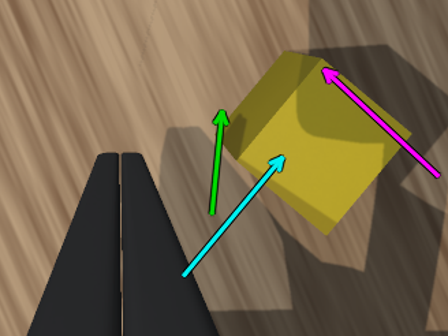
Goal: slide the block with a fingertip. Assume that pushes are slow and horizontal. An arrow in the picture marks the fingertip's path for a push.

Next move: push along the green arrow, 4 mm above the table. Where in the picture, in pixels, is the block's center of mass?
[303, 134]

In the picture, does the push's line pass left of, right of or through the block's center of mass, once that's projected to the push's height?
Left of it

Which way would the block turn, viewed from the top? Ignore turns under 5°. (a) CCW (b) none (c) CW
c
